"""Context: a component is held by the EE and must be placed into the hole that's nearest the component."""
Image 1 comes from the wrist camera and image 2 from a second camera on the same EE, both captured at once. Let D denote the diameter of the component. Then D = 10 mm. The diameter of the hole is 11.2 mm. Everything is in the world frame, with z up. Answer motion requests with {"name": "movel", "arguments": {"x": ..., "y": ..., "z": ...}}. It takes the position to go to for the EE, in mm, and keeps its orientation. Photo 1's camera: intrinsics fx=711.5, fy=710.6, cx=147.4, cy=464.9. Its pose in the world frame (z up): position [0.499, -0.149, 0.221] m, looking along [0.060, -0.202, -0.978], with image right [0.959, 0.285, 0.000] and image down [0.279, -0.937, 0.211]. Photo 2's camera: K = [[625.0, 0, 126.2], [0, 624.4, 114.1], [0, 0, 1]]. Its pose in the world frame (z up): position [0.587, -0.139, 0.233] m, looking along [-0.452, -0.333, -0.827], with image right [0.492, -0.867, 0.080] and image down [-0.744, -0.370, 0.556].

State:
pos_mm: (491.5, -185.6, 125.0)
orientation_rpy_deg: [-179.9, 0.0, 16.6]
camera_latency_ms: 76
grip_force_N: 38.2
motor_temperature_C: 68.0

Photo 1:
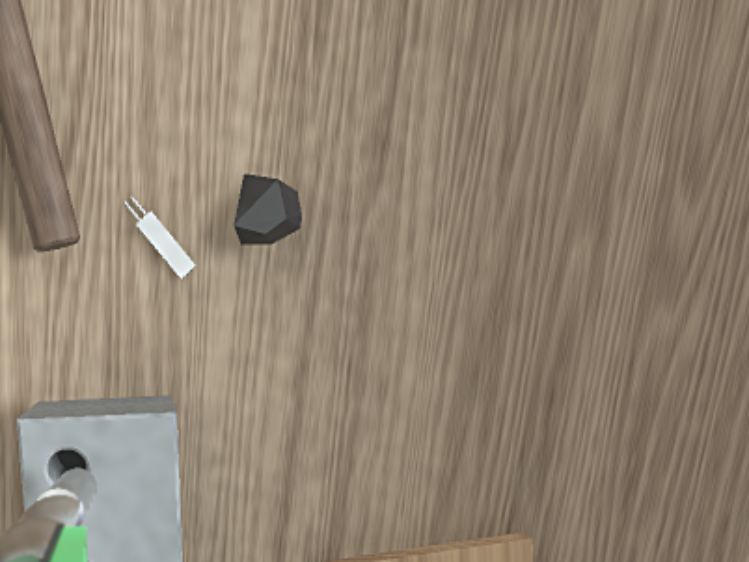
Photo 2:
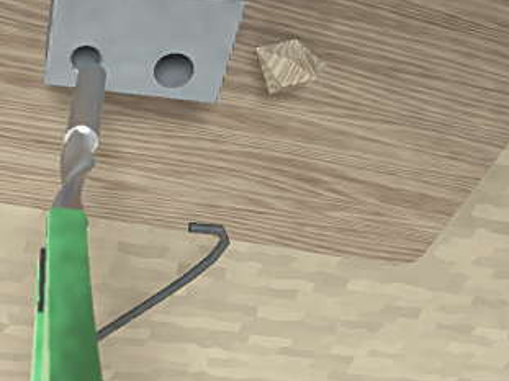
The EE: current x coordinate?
491.5 mm
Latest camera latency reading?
76 ms
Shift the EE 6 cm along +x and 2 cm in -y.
{"name": "movel", "arguments": {"x": 551.5, "y": -205.6, "z": 125.0}}
